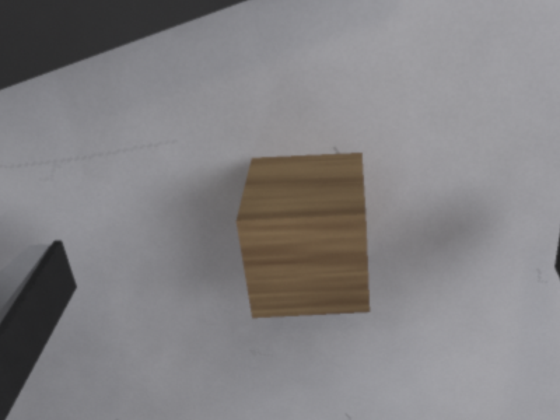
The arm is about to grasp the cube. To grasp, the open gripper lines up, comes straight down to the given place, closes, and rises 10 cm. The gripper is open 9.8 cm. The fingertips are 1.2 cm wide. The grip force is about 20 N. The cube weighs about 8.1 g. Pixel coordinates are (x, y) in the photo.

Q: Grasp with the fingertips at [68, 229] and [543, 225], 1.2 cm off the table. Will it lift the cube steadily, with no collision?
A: Yes
